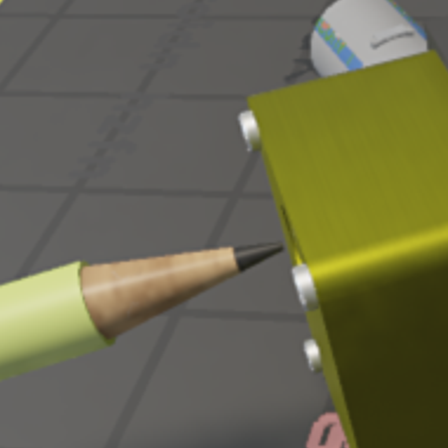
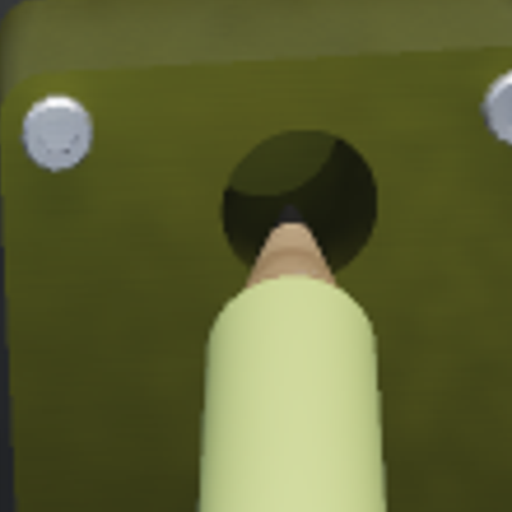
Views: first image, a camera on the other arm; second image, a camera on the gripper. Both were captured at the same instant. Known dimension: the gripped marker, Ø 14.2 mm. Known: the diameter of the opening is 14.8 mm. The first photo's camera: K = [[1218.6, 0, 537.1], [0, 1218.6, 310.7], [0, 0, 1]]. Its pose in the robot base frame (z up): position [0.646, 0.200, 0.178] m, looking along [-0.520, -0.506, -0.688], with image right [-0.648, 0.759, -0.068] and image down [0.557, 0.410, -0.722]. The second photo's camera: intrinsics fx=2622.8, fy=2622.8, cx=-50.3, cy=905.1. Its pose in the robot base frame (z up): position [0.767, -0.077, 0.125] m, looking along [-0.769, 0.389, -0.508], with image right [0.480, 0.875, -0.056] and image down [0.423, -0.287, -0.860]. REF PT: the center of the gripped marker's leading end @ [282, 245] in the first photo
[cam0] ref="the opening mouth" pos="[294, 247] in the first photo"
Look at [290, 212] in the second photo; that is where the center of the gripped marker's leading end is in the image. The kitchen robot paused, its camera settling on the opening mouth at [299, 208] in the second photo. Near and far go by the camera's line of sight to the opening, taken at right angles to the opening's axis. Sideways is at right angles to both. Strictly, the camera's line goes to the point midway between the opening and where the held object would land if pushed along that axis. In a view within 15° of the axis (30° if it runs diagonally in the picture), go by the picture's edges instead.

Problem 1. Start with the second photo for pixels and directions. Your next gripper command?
Swing the gripped marker's back end 8° to the right and 4° toward the viewer, pivoting on its leading end. Move the gripped marker 1 mm to the right and 1 mm away from the viewer. Then slide it straight in.
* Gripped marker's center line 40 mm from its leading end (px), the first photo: [40, 321]
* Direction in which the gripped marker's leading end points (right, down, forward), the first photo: [0.95, -0.30, 0.06]
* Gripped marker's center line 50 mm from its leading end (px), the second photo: [291, 463]
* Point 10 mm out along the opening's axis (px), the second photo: [311, 238]
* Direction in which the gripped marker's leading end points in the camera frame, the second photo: [0.10, -0.61, 0.79]
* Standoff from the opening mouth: 2 mm
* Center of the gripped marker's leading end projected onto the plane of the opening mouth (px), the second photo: [288, 207]
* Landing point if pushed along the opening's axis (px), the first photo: [293, 243]
